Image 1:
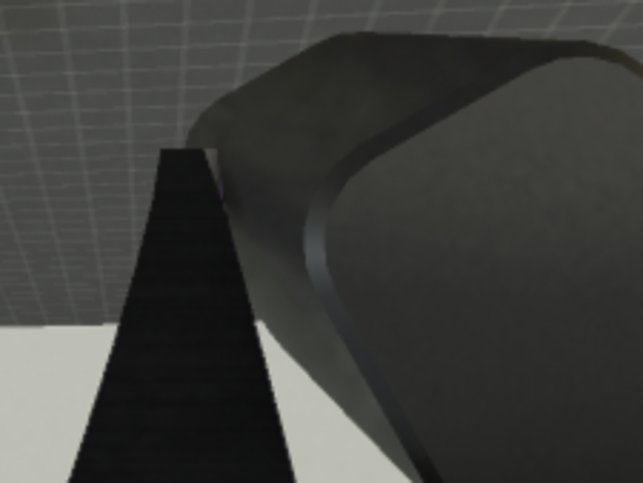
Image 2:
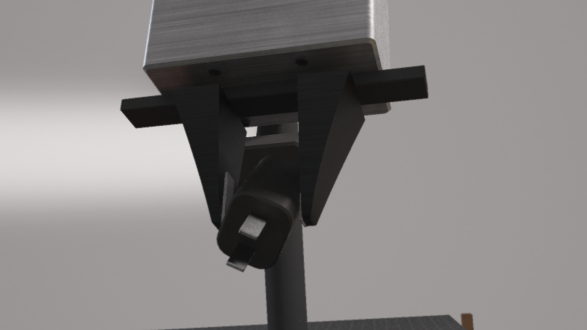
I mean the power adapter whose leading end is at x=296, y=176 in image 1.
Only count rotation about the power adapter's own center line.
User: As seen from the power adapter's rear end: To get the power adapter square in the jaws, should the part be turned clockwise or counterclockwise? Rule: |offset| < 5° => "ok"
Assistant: clockwise
